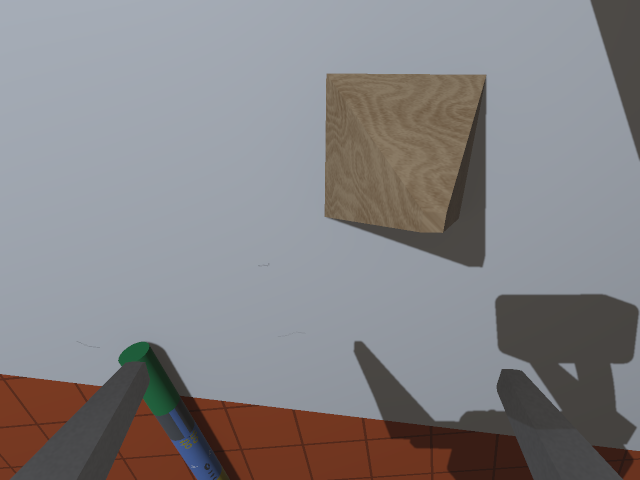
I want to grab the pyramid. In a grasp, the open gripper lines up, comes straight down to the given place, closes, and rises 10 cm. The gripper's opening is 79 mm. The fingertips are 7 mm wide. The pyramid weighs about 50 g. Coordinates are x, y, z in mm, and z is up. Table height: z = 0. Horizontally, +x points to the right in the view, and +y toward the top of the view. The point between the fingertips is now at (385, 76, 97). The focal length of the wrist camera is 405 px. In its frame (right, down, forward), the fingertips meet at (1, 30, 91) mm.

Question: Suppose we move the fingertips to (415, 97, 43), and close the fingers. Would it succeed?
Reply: Yes.
